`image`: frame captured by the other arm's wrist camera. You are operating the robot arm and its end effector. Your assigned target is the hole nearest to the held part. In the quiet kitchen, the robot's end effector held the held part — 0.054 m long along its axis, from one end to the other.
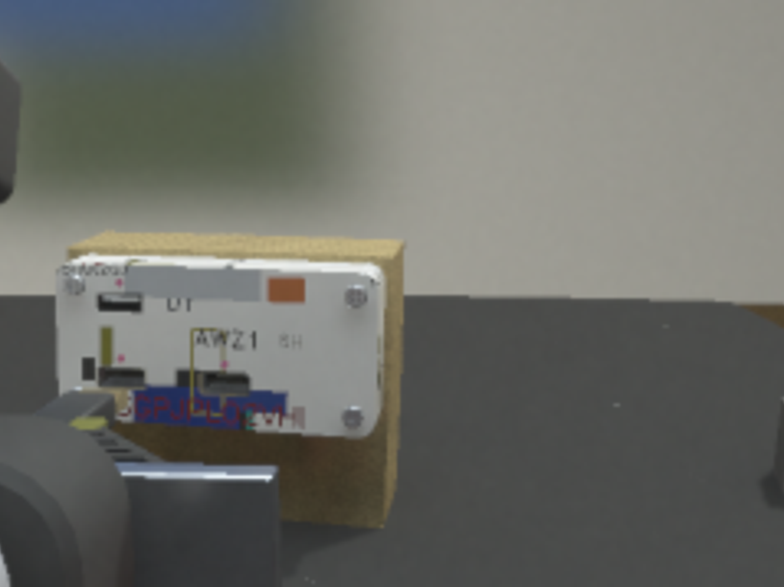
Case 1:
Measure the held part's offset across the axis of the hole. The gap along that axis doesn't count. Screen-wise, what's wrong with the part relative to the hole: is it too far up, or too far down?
It's too far down on the screen.
